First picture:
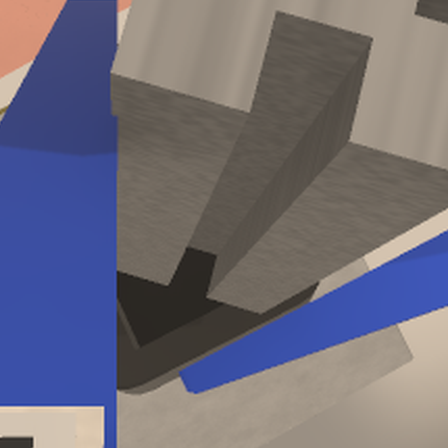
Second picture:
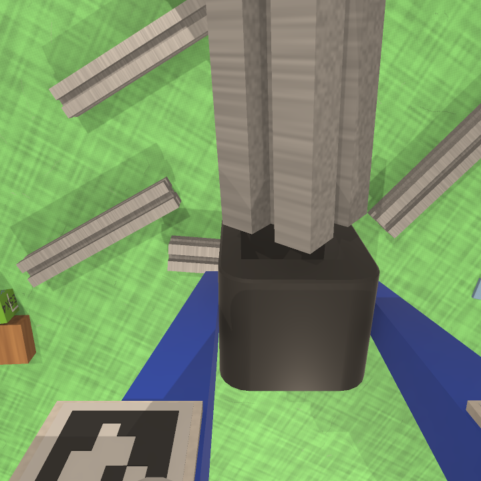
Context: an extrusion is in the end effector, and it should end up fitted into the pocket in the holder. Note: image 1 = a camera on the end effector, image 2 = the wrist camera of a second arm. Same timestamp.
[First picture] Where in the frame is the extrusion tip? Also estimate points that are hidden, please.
[207, 216]
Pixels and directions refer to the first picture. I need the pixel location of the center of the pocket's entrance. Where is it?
[169, 245]
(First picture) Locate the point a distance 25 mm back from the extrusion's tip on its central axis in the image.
[220, 191]
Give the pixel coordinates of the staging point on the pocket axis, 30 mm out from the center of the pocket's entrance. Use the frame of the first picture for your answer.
[158, 213]
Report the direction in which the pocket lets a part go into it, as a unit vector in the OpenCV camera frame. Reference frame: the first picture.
[0.07, 0.38, 0.92]
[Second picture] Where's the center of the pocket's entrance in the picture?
[288, 238]
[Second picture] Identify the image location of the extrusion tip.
[295, 218]
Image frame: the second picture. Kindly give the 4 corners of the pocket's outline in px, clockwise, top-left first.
[240, 220], [327, 220], [347, 259], [241, 259]
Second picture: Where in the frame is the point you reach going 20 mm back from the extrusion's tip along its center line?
[295, 114]
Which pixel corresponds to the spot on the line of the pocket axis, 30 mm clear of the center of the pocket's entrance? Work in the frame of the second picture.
[296, 90]
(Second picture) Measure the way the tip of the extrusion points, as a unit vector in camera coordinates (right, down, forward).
[0.05, 0.89, 0.46]
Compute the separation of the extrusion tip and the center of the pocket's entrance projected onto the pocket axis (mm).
6.7
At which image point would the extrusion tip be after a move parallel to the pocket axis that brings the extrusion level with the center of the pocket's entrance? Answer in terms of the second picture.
[293, 250]
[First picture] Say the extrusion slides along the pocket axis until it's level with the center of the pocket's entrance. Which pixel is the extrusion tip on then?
[208, 224]
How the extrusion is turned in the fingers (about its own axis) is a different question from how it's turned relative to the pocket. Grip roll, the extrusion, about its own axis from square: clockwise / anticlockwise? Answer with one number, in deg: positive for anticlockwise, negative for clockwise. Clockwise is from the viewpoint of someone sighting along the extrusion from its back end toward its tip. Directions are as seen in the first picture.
-16.3
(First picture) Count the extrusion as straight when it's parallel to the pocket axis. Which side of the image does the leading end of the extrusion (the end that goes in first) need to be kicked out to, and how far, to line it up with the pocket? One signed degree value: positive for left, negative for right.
-4.6°
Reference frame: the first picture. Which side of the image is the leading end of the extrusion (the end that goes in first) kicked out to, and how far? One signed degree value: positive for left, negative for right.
4.6°
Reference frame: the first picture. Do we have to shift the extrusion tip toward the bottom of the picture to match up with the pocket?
yes
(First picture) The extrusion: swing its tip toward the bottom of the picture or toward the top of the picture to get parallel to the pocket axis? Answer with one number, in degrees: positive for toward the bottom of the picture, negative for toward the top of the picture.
1.5
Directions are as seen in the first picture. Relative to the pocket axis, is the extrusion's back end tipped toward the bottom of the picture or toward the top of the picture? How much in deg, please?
1.5 degrees down
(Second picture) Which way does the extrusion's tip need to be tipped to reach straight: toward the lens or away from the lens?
Toward the lens, by 4.0°.
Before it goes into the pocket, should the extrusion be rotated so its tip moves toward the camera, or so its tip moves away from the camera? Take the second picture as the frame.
It should be rotated so its tip moves toward the camera.
